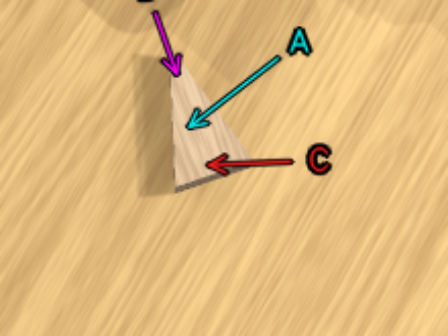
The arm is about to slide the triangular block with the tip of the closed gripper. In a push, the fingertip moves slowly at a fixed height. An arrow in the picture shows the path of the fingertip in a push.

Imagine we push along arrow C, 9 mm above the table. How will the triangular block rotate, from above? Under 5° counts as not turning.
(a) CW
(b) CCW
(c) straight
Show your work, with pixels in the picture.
The push goes from [290, 161] to [209, 165].
In the picture, it goes mostly left.
The center of mass is at [198, 135].
The push's line passes below the center of mass.
Pushing left, below the center of mass, turns it clockwise.
Answer: a
